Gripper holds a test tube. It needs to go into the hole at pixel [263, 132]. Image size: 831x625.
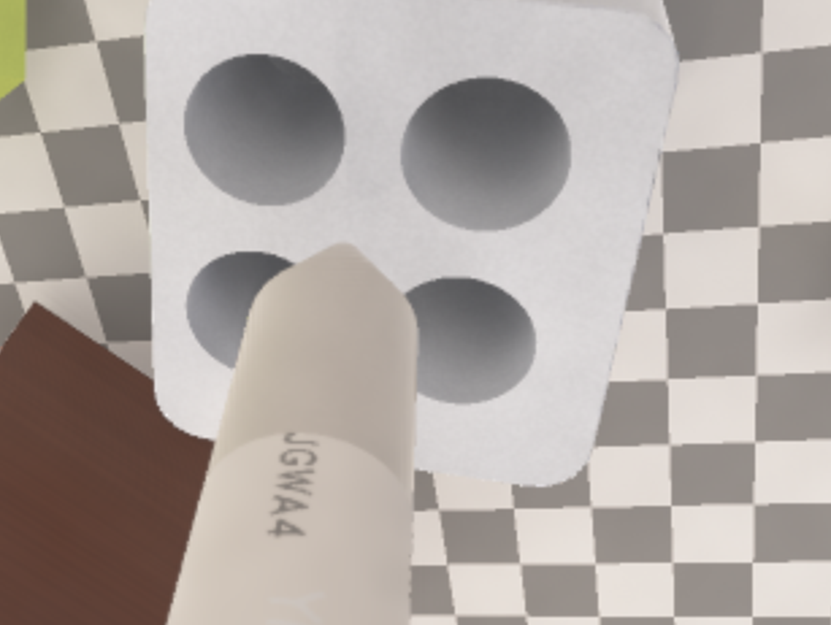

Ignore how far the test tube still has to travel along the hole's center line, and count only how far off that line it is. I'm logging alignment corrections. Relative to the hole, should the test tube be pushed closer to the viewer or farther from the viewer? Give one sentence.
It should be pushed closer to the viewer.
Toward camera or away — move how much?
9.2 mm toward the camera.
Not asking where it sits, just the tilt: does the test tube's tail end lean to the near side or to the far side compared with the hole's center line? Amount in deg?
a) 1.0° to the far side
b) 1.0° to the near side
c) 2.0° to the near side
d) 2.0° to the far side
c
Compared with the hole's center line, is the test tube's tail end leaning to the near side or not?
yes
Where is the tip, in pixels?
(343, 259)
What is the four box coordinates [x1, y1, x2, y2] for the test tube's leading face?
[324, 242, 362, 275]
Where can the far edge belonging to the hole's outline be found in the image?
(240, 200)
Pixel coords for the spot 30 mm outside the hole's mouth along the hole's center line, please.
(211, 240)
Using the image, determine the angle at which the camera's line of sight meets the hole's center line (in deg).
26.6°
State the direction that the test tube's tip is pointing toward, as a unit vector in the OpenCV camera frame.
[0.11, -0.52, 0.85]
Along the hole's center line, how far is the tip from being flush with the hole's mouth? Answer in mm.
8.3 mm
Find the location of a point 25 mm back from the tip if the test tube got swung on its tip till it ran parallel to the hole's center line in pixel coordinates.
(312, 366)
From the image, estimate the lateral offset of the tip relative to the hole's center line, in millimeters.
18.3 mm
